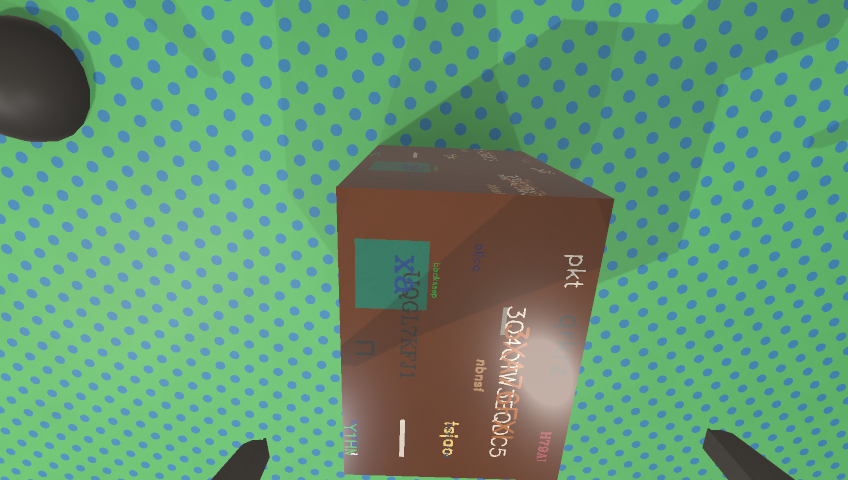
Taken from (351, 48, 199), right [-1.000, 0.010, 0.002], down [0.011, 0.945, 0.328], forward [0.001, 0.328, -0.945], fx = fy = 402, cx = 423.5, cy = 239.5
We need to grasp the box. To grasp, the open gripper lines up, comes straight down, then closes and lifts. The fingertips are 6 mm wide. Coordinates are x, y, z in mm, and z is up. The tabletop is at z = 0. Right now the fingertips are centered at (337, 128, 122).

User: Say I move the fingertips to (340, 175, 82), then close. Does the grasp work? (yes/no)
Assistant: no
